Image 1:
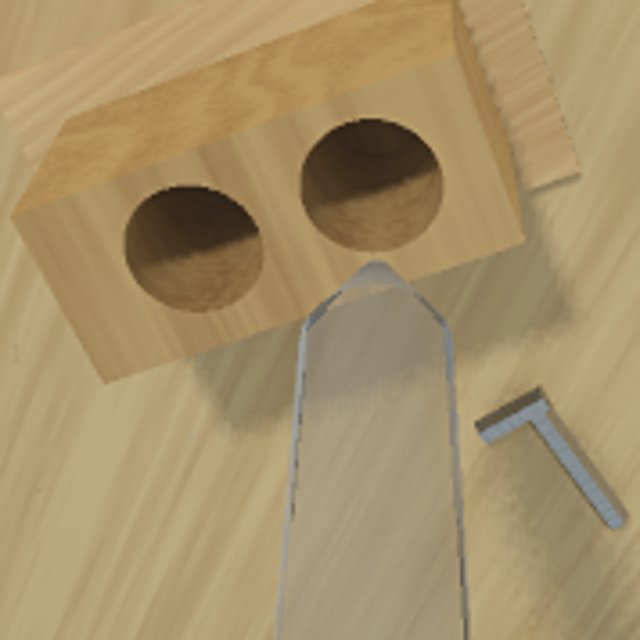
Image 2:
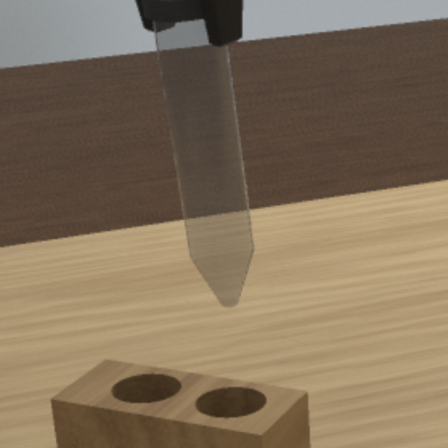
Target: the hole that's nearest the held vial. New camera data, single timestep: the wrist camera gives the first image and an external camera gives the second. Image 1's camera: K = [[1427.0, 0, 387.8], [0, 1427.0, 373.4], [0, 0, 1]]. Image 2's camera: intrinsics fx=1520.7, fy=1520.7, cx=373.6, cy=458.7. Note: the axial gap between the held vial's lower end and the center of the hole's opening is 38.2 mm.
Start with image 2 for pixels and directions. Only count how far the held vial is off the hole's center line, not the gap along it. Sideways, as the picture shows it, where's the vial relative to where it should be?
Too far right
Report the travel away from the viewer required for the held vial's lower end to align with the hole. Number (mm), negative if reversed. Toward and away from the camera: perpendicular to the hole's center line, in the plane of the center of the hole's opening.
0
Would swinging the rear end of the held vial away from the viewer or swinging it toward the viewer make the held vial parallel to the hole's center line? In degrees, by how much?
4° away
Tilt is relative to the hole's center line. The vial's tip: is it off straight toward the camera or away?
Away, by 4°.
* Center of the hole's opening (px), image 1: (371, 187)
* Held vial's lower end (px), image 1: (377, 275)
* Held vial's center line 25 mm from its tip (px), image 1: (375, 369)
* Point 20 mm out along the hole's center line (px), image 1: (368, 234)
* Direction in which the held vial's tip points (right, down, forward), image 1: [0.00, -0.59, 0.81]
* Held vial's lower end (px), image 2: (229, 304)
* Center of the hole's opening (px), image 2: (230, 402)
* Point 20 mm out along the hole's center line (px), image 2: (227, 351)
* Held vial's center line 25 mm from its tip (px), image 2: (220, 238)
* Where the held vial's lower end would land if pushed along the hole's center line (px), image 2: (237, 402)
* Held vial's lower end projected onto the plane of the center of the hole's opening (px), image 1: (381, 180)
